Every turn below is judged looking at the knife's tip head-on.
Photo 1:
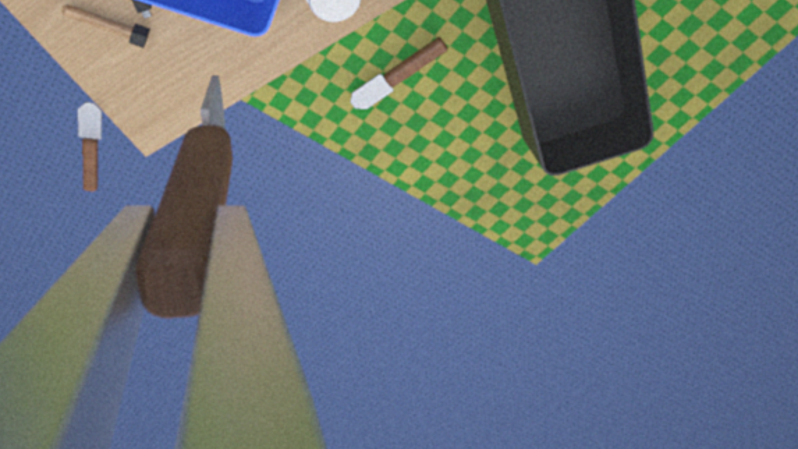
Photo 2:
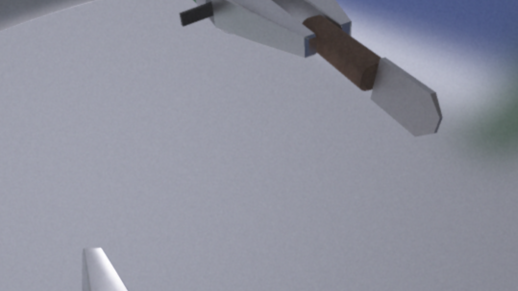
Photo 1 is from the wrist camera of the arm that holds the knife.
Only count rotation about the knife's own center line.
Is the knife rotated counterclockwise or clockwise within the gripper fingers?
Clockwise
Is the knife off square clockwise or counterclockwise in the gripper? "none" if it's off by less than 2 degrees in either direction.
Clockwise
